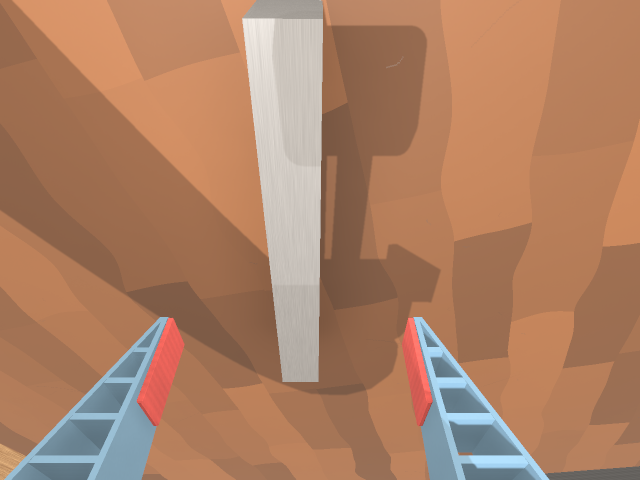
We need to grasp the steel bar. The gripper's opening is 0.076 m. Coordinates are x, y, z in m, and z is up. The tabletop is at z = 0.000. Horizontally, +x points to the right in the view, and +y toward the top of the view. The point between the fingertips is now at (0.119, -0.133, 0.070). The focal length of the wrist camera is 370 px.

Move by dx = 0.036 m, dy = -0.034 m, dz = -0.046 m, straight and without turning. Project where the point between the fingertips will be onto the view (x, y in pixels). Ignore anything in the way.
(373, 294)

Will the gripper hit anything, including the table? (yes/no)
yes

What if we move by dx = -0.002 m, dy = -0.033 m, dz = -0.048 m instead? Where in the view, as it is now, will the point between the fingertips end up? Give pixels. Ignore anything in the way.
(297, 288)

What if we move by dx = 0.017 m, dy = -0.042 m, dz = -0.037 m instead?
(336, 319)

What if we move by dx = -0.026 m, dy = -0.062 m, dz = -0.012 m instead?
(244, 389)

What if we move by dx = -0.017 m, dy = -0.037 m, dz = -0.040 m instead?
(265, 307)

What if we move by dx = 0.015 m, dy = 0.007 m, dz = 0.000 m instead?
(335, 317)

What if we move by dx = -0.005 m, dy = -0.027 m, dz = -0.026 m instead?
(286, 317)

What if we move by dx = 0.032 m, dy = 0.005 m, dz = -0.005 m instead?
(387, 309)
